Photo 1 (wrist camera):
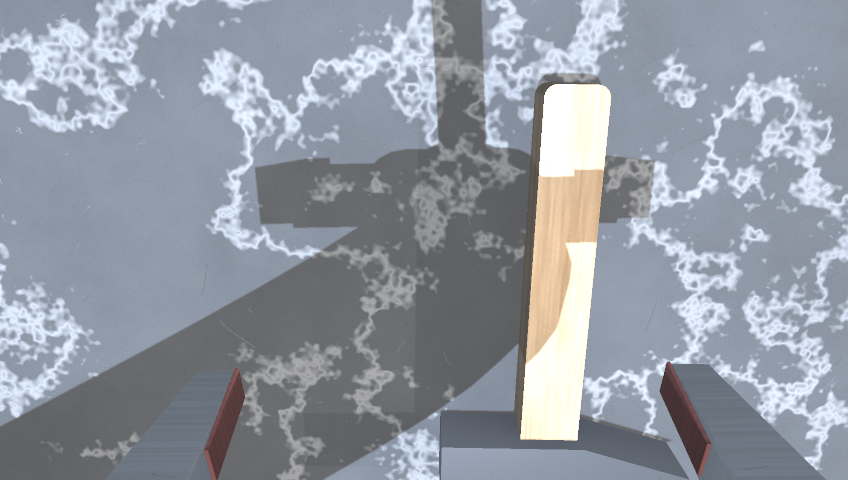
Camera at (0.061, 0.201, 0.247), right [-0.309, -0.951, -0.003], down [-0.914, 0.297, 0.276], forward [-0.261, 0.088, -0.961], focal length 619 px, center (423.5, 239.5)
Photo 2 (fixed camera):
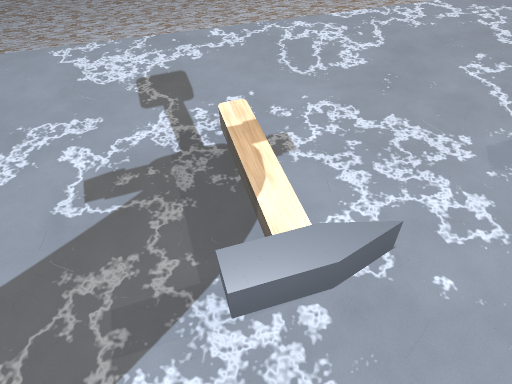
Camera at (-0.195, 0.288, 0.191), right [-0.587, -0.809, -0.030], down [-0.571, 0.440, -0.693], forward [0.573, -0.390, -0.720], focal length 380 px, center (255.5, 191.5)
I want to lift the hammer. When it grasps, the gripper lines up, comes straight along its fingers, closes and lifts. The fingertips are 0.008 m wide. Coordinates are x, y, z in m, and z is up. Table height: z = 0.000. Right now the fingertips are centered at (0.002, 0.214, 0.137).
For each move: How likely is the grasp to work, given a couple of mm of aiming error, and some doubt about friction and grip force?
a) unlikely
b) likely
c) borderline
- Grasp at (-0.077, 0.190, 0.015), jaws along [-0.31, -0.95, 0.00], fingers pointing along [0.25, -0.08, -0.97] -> b
